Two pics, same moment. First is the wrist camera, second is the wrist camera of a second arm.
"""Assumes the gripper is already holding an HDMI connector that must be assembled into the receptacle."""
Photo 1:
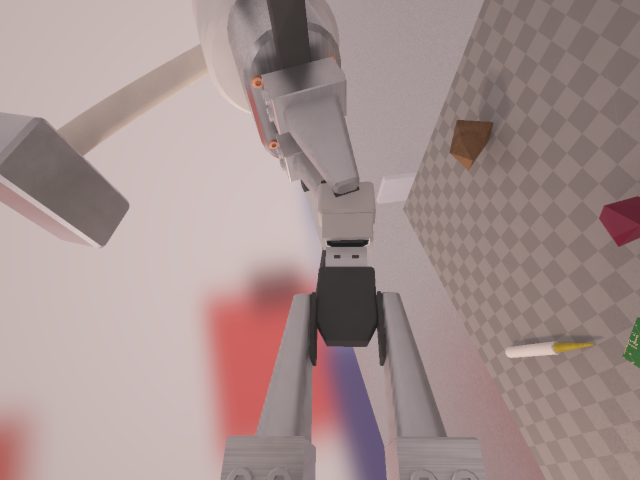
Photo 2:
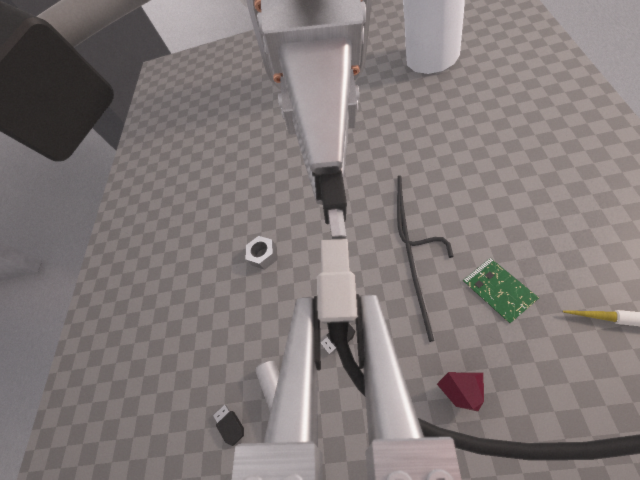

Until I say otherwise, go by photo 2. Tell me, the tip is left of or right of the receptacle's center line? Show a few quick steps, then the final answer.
Tip at [339, 241], receptacle at [334, 247]
Gap along the axis ≈ 1.6 mm
Pushed straight in, it lands at [339, 246]
Its miss has a component of 5.2 px right
Scale that way ≈ 3.07 px/mm
Offset = 5.2 / 3.07 = 1.7 mm
=> Right

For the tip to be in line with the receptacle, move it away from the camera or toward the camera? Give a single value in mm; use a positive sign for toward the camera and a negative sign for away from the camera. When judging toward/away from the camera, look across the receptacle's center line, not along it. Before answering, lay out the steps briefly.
Photo 2: tip at [339, 241], receptacle at [334, 247]
Photo 1: tip at [346, 250], receptacle at [347, 243]
Let g be the gap along the axis, d the offset away from photo 2's camera, and s the offset to the right in photo 2
s ≈ 1.7 mm
In photo 2 it looks 1.7 mm out along the axis: 0.97 g - 0.25 d = 1.7
In photo 1 it looks -0.5 mm across the axis (right is positive): 1.0 d - 0.01 s = -0.5
Solving: g = 1.6 mm, d = -0.5 mm
=> -0.5

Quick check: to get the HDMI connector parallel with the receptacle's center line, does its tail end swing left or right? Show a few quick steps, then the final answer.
Tip at [339, 241]
20 mm back along its center line: [331, 185]
If it were straight, that would be at [336, 185]
The difference has a component of 5.3 px left
At about 2.93 px/mm, that's 5.3 / 2.93 = 1.8 mm
Its tail end leans asin(1.8 / 20) = 5° that way, so its tip points right
=> Right

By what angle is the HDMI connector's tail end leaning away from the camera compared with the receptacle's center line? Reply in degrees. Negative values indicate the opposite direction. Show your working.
Tip at [339, 241]
20 mm back along its center line: [331, 185]
If it were straight, that would be at [336, 185]
The difference has a component of 0.5 px toward the camera
At about 1.25 px/mm, that's 0.5 / 1.25 = 0.4 mm
Its tail end leans asin(0.4 / 20) = 1° that way, so its tip points away from the camera
=> -1
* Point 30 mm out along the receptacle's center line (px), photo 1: [350, 328]
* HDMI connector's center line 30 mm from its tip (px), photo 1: [346, 332]
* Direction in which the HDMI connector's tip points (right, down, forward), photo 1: [0.03, -0.81, 0.59]
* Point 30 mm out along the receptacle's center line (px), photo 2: [330, 164]
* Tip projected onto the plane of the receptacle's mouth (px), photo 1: [346, 246]

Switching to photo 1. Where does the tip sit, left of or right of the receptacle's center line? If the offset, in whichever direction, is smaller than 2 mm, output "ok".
ok

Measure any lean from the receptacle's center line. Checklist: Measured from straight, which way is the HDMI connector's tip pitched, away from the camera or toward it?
The tip is pitched 5° away from the camera.

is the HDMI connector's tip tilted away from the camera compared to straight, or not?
yes
